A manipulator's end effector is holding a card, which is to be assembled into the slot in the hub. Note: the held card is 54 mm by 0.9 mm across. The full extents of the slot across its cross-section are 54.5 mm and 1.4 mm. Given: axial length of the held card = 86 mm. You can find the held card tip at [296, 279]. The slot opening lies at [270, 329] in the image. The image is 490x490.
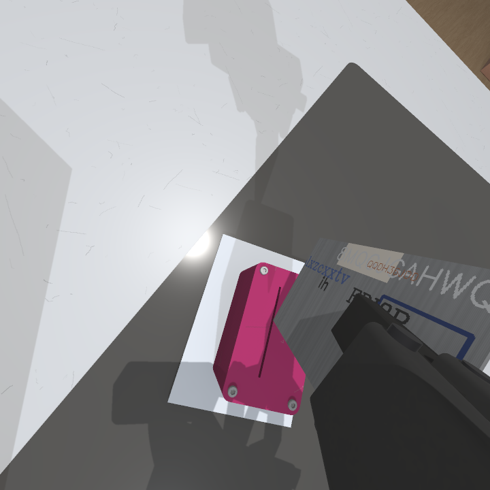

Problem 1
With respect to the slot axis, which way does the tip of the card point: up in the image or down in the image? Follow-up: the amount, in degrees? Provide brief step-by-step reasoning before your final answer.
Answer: Tip at [296, 279]
30 mm back along its center line: [322, 298]
If it were straight, that would be at [328, 274]
The difference has a component of 24.0 px down in the image
At about 2.29 px/mm, that's 24.0 / 2.29 = 10.5 mm
Its back end leans asin(10.5 / 30) = 20° that way, so its tip points up in the image
So: up, 20°

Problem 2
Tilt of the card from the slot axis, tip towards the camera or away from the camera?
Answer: away

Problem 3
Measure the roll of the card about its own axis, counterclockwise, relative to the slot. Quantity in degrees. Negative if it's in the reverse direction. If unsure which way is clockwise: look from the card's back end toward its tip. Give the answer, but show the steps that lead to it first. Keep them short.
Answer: Across its tip, its midline runs from [274, 318] to [318, 239]
Matched to the slot, that would run from [280, 320] to [312, 237]
So it's rolled about 9° clockwise
So: -9

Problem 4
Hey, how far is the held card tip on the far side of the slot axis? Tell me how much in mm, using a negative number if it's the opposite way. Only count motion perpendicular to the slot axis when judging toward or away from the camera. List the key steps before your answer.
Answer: Tip at [296, 279], slot at [270, 329]
Gap along the axis ≈ 21.0 mm
Pushed straight in, it lands at [281, 281]
Its miss has a component of 9.1 px away from the camera
Scale that way ≈ 1.47 px/mm
Offset = 9.1 / 1.47 = 6.2 mm
So: 6.2
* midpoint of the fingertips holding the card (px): [365, 323]
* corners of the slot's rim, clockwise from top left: [278, 287], [280, 288], [260, 376], [258, 375]
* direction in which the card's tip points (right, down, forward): [-0.15, -0.13, 0.98]
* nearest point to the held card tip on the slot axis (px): [284, 335]
